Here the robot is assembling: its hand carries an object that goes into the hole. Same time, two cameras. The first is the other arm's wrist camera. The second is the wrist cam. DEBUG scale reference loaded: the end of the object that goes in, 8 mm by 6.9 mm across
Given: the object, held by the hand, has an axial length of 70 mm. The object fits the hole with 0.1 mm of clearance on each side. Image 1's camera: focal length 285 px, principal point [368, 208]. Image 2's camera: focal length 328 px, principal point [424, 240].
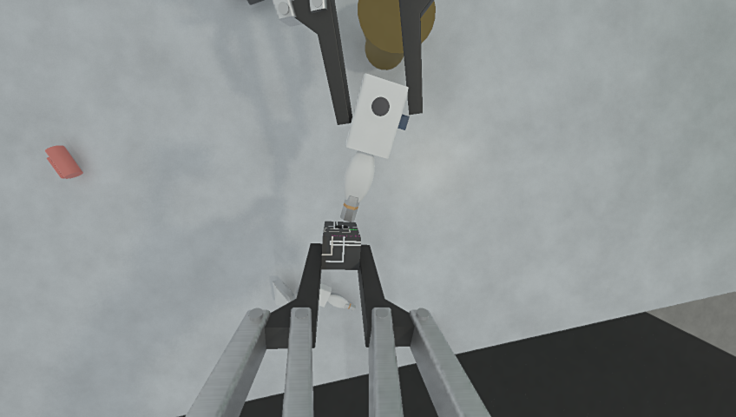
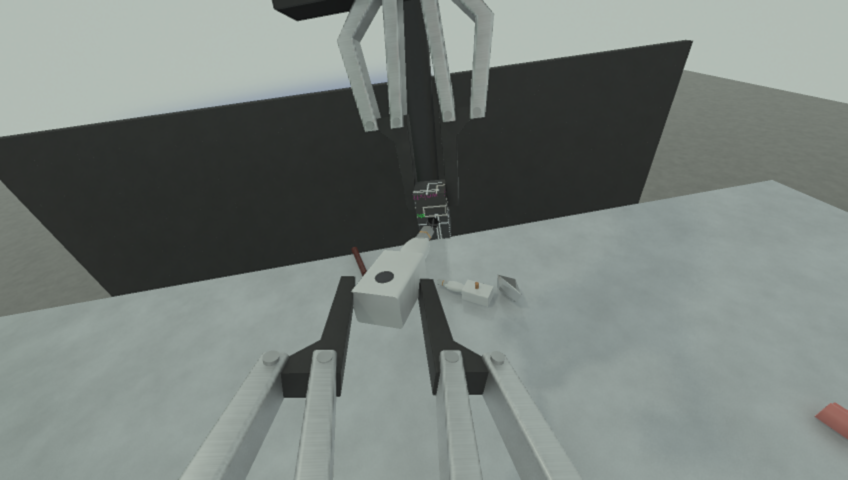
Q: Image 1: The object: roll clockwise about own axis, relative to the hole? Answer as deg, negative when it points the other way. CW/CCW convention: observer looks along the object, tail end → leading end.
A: +1
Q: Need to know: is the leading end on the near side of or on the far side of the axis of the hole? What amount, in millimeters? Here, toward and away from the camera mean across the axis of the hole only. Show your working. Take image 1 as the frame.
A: Image 1: leading end at [347, 219], hole at [341, 226]
Image 2: leading end at [427, 231], hole at [432, 222]
Let g be the gap along the axis, d the offset away from image 1's camera, and s the offset to the right in image 1
s ≈ 2.8 mm
In image 1 it looks 4.2 mm out along the axis: 0.97 g + 0.24 d = 4.2
In image 2 it looks 5.2 mm out along the axis: 0.55 g + 0.82 d + 0.17 s = 5.2
Solving: g = 3.5 mm, d = 3.4 mm
Answer: far side, 3.4 mm
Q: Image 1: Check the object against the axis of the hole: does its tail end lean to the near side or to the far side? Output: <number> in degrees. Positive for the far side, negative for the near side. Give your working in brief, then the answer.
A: If it were straight, the object would be seen about 78° from end-on
It's seen about 72° from end-on
Its tail end leans 78 - 72 = 6° to the near side, so its leading end points to the far side
Answer: -6
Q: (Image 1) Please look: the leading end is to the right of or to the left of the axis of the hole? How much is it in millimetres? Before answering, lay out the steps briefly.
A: Leading end at [347, 219], hole at [341, 226]
Gap along the axis ≈ 3.4 mm
Pushed straight in, it lands at [346, 225]
Its miss has a component of 5.2 px right
Scale that way ≈ 1.89 px/mm
Offset = 5.2 / 1.89 = 2.8 mm
Answer: right, 2.8 mm
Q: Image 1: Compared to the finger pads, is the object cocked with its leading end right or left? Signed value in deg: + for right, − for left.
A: -23
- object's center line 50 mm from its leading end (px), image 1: [373, 125]
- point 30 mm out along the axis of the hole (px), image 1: [344, 169]
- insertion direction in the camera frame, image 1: [-0.07, 0.98, 0.17]
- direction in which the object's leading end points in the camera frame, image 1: [-0.28, 0.92, 0.26]
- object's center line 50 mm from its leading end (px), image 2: [395, 281]
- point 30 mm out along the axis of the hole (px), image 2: [428, 254]
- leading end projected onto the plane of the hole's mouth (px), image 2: [428, 227]
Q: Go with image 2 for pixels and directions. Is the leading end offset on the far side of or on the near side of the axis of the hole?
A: far side
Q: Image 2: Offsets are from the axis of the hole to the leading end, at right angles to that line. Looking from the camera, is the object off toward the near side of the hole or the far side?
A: Far side
